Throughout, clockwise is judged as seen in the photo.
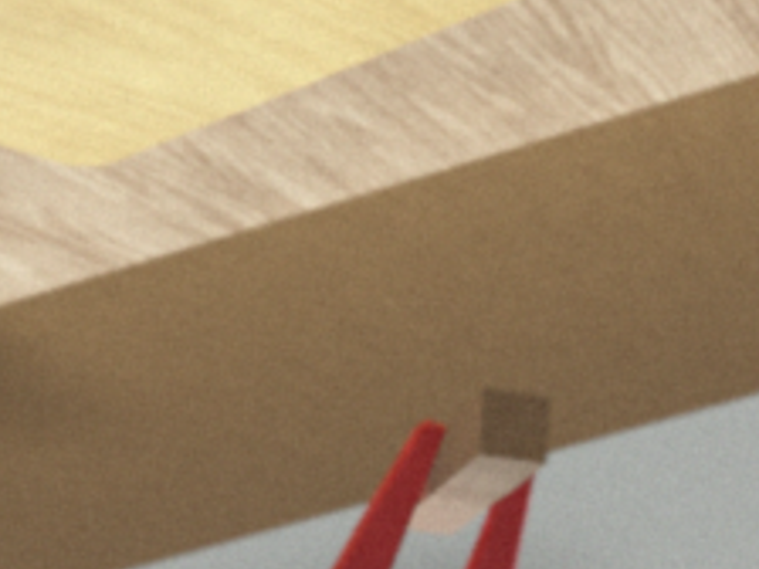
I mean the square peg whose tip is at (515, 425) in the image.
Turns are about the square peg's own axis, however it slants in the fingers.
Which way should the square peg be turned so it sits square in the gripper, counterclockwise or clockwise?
Clockwise

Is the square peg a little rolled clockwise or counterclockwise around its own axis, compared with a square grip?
Counterclockwise

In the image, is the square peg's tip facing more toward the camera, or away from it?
Toward
